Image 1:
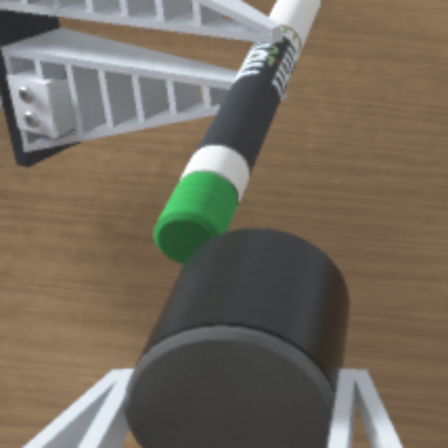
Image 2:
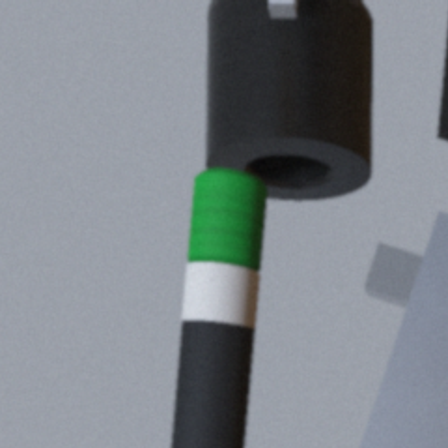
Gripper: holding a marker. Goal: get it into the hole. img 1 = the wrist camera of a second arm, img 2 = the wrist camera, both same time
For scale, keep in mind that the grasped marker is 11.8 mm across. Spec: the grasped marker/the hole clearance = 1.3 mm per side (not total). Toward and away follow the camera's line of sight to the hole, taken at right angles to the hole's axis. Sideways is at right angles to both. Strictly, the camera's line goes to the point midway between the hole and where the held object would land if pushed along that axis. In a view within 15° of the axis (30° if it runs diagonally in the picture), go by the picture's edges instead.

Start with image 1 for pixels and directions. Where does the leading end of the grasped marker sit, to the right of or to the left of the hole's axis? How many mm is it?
Left, 15.8 mm
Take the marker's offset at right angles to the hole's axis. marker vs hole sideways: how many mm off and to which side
15.8 mm, left
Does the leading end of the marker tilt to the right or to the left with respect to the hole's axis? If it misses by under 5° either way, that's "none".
none
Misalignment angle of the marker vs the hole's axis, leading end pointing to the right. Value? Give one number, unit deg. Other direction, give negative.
0
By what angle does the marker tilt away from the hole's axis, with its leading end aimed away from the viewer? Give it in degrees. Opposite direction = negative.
+5
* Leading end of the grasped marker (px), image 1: (185, 242)
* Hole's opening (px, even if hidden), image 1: (262, 302)
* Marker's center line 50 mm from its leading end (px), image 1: (248, 109)
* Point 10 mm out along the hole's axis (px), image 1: (272, 269)
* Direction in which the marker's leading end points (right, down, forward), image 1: [-0.04, 0.49, -0.87]
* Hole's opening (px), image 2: (289, 172)
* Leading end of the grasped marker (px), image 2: (232, 179)
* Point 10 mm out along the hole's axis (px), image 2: (288, 228)
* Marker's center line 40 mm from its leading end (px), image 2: (210, 427)
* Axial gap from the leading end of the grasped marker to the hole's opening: 6.4 mm
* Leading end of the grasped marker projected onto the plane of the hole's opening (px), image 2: (232, 139)
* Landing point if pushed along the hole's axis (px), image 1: (175, 263)
